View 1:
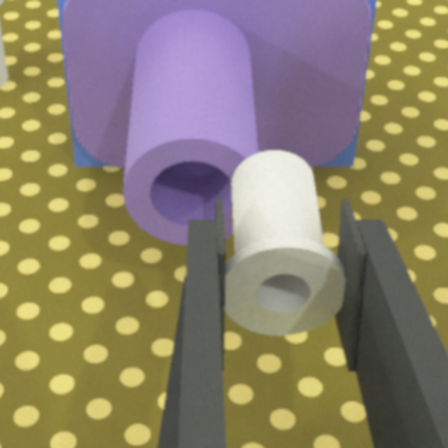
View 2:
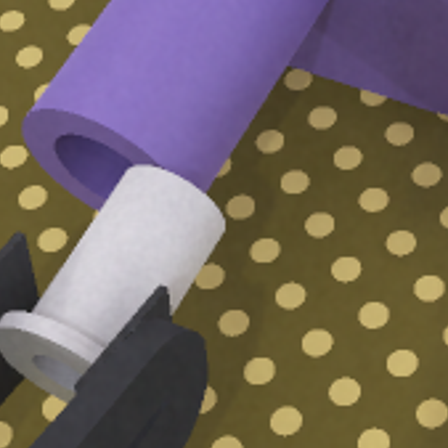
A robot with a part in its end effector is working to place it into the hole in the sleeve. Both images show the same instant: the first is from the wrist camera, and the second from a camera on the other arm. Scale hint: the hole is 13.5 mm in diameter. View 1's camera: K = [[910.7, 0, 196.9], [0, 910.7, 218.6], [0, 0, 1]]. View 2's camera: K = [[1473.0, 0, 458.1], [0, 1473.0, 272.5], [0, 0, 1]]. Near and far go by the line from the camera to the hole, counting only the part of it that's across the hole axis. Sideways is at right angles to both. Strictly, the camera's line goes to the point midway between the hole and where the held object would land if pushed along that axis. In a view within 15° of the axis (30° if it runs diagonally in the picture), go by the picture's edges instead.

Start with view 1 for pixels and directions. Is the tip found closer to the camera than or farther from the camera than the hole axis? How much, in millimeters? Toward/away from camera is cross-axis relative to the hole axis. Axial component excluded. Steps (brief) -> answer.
View 1: tip at [272, 183], hole at [192, 194]
View 2: tip at [175, 202], hole at [105, 173]
Let g be the gap along the axis, d the offset away from view 1's camera, and s the offset to the right in view 1
s ≈ 12.6 mm
In view 1 it looks -1.8 mm out along the axis: 0.64 g + 0.77 d - 0.05 s = -1.8
In view 2 it looks -1.6 mm out along the axis: 0.91 g + 0.33 d - 0.24 s = -1.6
Solving: g = 3.0 mm, d = -4.0 mm
=> closer, 4.0 mm

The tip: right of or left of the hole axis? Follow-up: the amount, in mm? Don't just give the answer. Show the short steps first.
Tip at [272, 183], hole at [192, 194]
Gap along the axis ≈ 2.9 mm
Pushed straight in, it lands at [271, 171]
Its miss has a component of 80.0 px right
Scale that way ≈ 6.34 px/mm
Offset = 80.0 / 6.34 = 12.6 mm
=> right, 12.6 mm
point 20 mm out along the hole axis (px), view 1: [191, 283]
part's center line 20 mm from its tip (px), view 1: [281, 274]
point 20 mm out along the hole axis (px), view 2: [12, 309]
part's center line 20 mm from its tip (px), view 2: [81, 347]
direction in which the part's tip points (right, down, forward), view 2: [0.41, -0.79, 0.46]
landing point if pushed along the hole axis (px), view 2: [188, 182]

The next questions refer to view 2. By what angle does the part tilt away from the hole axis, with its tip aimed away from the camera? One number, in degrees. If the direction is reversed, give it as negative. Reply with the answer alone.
0
